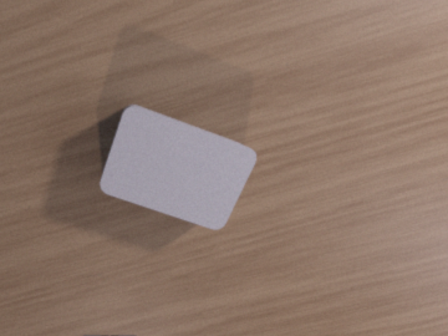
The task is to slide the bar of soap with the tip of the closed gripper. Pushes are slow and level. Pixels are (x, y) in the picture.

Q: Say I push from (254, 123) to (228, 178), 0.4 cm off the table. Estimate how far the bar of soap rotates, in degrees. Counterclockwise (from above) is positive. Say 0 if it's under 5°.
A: -27

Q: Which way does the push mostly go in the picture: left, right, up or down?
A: down
